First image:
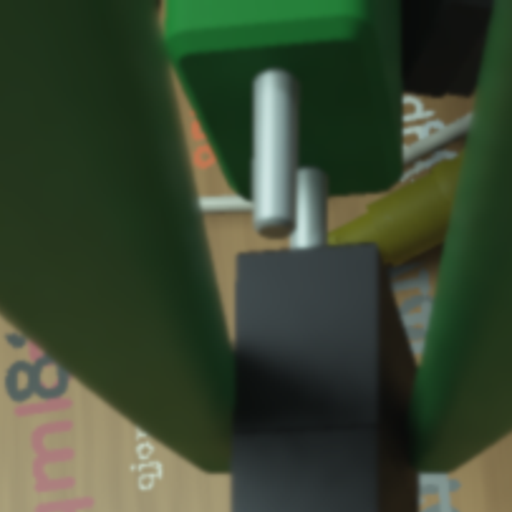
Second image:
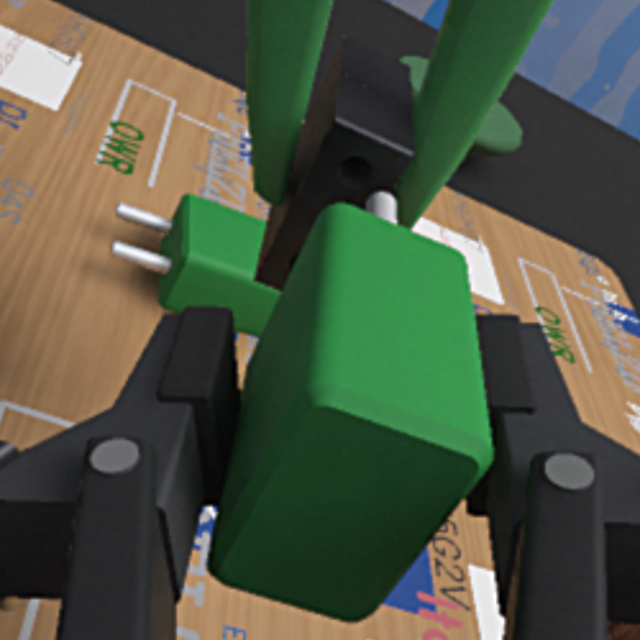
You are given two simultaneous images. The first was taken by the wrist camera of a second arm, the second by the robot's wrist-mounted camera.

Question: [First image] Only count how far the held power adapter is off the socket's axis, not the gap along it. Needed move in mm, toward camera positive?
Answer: 1.5 mm
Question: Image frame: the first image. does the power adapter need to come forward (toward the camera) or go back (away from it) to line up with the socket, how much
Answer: forward, 1.5 mm
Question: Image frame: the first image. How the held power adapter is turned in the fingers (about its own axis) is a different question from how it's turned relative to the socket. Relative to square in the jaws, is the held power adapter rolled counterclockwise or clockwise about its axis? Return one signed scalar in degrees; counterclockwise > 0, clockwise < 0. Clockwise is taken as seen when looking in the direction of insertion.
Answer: -24
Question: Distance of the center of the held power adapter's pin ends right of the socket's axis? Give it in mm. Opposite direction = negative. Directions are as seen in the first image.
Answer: -4.7
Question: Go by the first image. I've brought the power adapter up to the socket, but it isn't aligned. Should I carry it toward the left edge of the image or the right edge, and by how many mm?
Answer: The right edge, 4.7 mm
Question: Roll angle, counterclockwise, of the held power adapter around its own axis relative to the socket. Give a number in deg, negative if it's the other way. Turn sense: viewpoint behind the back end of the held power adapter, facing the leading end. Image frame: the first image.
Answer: 2
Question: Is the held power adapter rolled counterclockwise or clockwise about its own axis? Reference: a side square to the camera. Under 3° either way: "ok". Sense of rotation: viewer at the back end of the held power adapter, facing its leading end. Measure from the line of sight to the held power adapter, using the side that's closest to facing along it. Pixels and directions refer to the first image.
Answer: clockwise
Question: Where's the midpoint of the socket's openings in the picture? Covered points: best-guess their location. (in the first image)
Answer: [337, 314]
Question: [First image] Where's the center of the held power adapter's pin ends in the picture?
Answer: [293, 273]
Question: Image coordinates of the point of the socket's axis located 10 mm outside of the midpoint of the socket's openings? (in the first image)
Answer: [338, 224]
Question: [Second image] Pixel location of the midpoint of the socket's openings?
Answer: [329, 221]
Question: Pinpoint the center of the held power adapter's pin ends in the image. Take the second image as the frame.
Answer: [354, 253]
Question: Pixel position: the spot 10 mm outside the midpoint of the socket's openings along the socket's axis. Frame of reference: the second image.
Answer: [325, 255]
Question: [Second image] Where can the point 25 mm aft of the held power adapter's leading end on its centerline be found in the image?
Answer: [349, 354]
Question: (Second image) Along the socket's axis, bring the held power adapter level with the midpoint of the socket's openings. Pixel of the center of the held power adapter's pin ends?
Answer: [356, 236]
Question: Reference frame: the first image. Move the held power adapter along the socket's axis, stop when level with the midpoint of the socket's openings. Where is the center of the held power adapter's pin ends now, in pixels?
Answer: [292, 319]
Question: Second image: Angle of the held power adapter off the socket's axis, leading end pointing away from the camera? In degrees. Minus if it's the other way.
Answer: 0
